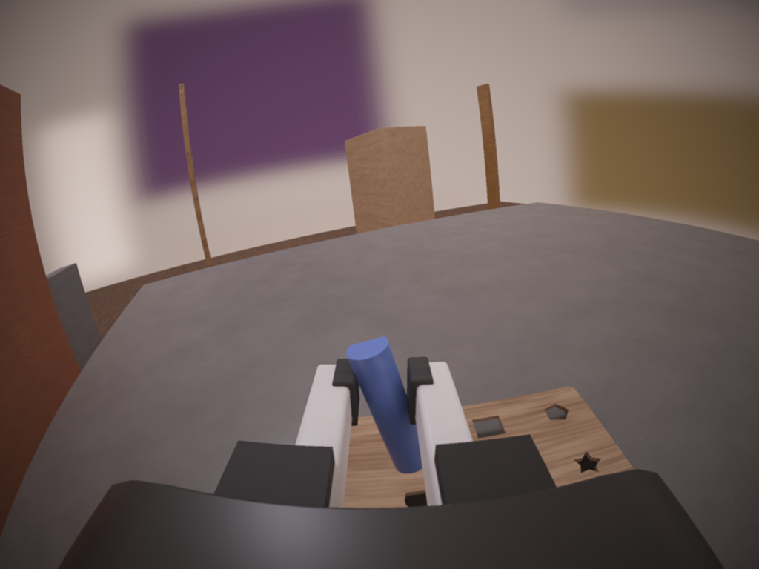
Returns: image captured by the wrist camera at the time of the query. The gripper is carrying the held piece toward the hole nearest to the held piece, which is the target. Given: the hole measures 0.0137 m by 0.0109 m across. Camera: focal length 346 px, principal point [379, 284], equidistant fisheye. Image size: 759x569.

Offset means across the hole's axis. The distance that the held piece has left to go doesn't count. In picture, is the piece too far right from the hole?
No
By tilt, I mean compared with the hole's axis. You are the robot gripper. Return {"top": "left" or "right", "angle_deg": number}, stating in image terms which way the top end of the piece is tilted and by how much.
{"top": "left", "angle_deg": 10}
